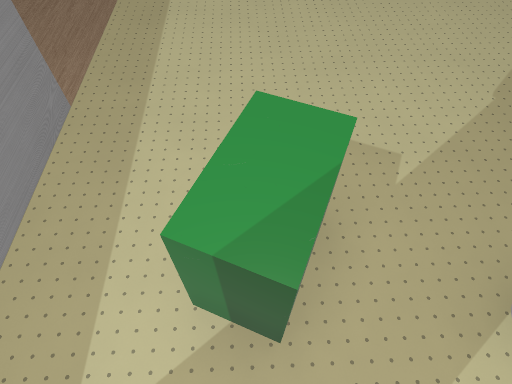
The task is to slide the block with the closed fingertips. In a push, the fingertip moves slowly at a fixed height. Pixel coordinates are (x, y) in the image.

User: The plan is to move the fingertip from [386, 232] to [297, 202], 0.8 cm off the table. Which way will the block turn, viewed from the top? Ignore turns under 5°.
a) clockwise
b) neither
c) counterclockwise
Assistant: c
